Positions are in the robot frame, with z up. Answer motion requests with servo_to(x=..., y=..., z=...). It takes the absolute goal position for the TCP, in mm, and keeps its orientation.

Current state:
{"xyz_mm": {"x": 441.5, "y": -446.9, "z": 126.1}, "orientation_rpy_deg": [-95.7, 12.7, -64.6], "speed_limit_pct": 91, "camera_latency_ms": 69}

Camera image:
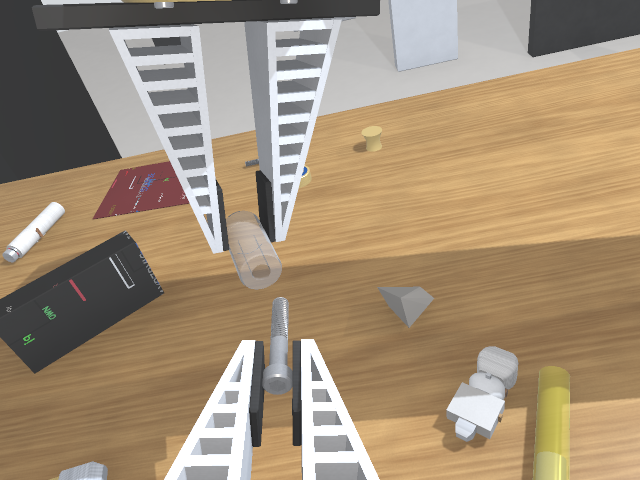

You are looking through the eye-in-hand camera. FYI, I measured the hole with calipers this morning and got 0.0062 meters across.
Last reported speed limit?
91%
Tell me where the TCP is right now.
{"x": 441.5, "y": -446.9, "z": 126.1}
